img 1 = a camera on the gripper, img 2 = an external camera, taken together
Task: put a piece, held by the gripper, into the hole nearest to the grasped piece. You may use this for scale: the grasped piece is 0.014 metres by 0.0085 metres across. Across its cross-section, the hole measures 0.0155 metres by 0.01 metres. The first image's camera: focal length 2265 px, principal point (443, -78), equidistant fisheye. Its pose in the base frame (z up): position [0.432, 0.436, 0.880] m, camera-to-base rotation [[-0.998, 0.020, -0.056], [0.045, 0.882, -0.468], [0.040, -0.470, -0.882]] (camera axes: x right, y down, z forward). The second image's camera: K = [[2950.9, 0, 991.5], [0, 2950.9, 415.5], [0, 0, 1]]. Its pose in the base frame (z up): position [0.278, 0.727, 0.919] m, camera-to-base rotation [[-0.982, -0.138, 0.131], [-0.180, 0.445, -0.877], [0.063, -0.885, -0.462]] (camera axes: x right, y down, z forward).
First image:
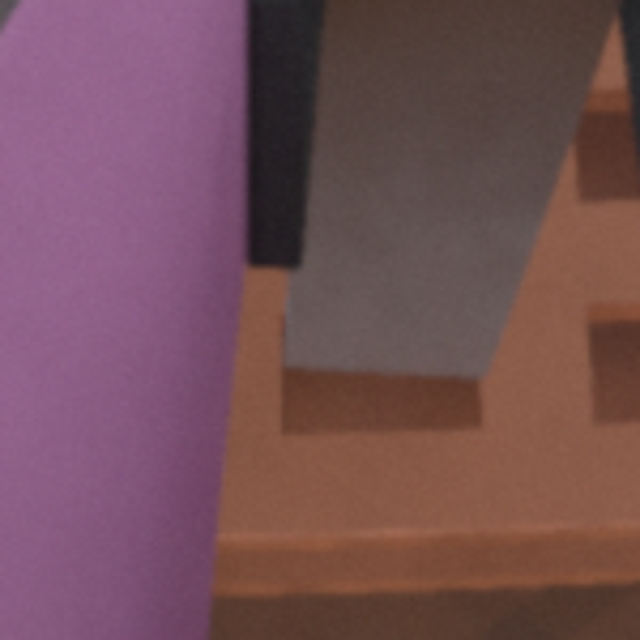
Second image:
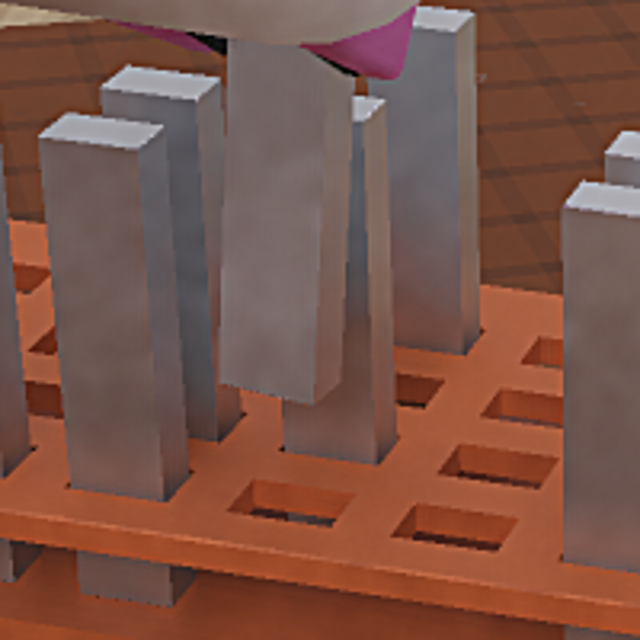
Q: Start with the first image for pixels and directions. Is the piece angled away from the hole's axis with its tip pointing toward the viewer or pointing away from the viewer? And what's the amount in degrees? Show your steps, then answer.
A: Tip at (387, 316)
30 mm back along its center line: (429, 129)
If it were straight, that would be at (396, 153)
The difference has a component of 26.6 px away from the viewer
At about 16.04 px/mm, that's 26.6 / 16.04 = 1.7 mm
Its tail end leans asin(1.7 / 30) = 3° that way, so its tip points toward the viewer
Final answer: Toward, 3°
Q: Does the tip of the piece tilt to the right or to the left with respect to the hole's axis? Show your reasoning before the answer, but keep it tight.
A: Tip at (387, 316)
30 mm back along its center line: (429, 129)
If it were straight, that would be at (396, 153)
The difference has a component of 31.7 px to the right
At about 17.39 px/mm, that's 31.7 / 17.39 = 1.8 mm
Its tail end leans asin(1.8 / 30) = 3° that way, so its tip points to the left
Final answer: Left
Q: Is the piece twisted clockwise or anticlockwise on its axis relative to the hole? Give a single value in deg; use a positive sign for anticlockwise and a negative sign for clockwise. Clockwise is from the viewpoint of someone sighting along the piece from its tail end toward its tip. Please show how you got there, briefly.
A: Across its tip, its midline runs from (286, 310) to (487, 321)
Matched to the hole, that would run from (286, 316) to (487, 315)
So it's rolled about 4° clockwise
Final answer: -4
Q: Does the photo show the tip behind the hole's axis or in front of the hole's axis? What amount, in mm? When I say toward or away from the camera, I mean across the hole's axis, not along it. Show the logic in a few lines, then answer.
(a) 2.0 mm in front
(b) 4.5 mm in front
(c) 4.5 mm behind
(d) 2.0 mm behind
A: The first image: tip at (387, 316), hole at (380, 371)
The second image: tip at (280, 383), hole at (291, 502)
Let g be the gap along the axis, d the offset away from the first image's camera, and s the offset to the right in the first image
s ≈ 0.3 mm
In the first image it looks 3.9 mm out along the axis: 0.29 g + 0.96 d = 3.9
In the second image it looks 16.5 mm out along the axis: 0.87 g + 0.43 d - 0.23 s = 16.5
Solving: g = 20.0 mm, d = -2.0 mm
Final answer: a
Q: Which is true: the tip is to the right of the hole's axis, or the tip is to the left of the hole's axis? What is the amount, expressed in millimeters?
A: Right, 0.3 mm
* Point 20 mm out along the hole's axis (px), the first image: (384, 289)
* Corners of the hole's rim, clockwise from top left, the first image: (280, 313), (476, 307), (482, 429), (282, 434)
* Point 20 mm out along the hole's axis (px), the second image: (284, 376)
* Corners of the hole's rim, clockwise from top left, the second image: (253, 478), (356, 494), (330, 527), (225, 511)
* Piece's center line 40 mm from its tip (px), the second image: (290, 110)
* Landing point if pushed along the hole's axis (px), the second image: (286, 509)
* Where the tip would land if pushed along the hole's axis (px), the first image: (382, 394)
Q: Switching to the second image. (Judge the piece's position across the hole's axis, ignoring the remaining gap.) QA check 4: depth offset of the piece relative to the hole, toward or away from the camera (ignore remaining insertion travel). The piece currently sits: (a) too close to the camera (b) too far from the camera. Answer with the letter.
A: a
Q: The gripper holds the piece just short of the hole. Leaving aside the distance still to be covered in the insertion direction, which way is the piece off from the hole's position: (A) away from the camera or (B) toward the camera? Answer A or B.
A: B
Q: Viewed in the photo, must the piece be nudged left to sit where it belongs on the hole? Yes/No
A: No
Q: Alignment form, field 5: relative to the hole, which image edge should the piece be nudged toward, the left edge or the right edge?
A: Right edge
